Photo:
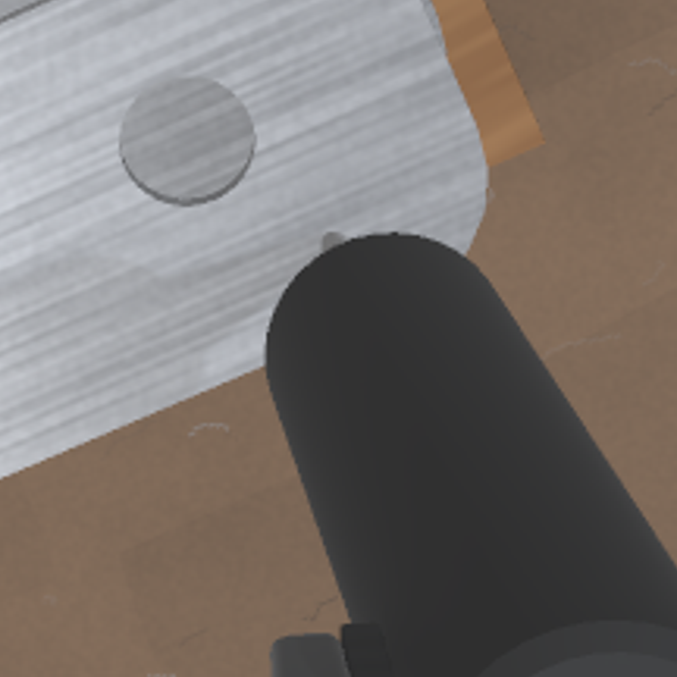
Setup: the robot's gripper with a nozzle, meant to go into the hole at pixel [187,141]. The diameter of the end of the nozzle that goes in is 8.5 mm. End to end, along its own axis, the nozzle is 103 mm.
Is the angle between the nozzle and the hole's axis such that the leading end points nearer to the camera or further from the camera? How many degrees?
further, 6 degrees

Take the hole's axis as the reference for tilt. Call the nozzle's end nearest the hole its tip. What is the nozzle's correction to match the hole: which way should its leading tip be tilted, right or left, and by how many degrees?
Right, 3 degrees

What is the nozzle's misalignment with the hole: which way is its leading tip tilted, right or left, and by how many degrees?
Left, 3 degrees

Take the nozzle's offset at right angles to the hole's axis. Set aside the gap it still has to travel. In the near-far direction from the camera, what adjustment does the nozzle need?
Move it nearer the camera.

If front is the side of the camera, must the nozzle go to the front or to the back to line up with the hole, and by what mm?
To the front, 8.3 mm.

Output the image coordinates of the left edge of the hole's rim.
(119, 151)

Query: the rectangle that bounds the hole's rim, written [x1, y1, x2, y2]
[119, 76, 255, 206]

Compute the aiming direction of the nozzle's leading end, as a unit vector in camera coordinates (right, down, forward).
[-0.03, -0.25, 0.97]

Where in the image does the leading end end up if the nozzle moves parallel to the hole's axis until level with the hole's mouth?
(332, 236)

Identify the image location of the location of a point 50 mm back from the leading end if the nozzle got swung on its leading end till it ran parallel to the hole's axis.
(392, 533)

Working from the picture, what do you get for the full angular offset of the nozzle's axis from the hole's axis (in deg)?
6 degrees
